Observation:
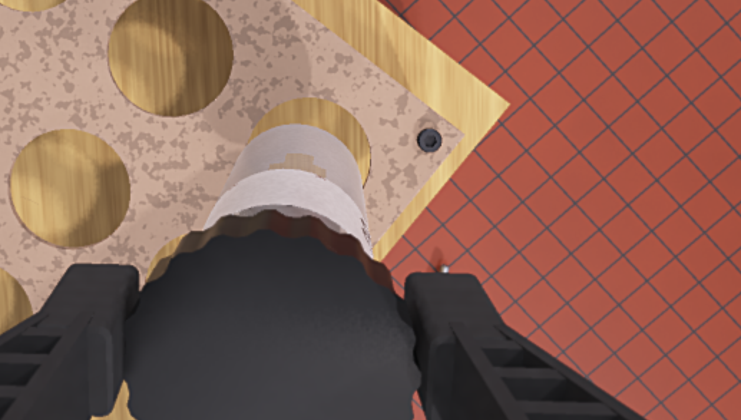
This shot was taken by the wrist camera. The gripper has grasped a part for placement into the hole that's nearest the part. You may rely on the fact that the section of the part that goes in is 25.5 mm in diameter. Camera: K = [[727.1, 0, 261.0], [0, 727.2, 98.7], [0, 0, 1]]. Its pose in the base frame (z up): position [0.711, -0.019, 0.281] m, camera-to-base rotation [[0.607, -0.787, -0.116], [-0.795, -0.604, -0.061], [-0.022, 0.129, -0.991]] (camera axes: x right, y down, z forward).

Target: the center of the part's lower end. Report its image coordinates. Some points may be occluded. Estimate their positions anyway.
(296, 186)
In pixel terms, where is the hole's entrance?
(308, 159)
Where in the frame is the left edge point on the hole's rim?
(245, 159)
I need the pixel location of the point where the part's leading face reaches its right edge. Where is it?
(355, 188)
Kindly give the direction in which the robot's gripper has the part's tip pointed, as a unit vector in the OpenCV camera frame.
[0.09, -0.18, 0.98]
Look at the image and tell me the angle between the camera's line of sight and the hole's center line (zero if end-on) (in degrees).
12
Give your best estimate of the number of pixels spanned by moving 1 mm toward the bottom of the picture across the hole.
4.7
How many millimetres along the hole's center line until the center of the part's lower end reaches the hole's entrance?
Can't tell exactly when looking along the axis: probably 2 to 19 mm. A look from the side would help.
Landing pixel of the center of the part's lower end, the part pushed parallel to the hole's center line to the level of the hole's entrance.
(294, 173)
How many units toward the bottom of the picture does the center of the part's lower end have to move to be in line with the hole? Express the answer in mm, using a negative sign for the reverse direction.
-2.9
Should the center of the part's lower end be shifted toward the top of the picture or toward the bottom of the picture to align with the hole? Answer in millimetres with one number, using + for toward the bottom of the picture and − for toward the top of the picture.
-2.9
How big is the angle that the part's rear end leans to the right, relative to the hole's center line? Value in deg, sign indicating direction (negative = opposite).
-4
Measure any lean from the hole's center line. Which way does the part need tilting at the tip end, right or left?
Left
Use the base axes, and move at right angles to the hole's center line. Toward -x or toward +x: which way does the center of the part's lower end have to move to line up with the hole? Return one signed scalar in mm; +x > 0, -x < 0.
4.0
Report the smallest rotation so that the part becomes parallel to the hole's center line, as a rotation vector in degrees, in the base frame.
[2, 5, 0]
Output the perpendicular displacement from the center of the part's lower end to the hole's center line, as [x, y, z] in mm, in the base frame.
[4.0, -0.5, 0.0]
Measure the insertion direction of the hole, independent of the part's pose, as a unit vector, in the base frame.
[0.00, 0.00, -1.00]
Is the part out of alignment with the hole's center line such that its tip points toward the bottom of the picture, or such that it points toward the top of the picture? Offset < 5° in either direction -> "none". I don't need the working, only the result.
none
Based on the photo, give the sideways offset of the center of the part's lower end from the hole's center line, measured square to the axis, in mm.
4.0
